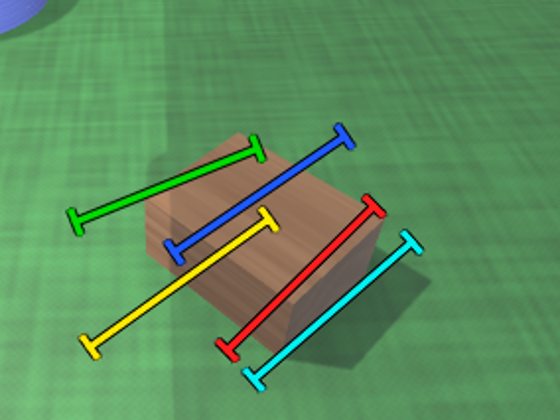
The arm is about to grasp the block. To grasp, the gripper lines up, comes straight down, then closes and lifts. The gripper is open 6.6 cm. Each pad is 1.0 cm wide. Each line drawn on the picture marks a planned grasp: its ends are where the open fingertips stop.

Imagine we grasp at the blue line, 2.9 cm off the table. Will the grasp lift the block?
No
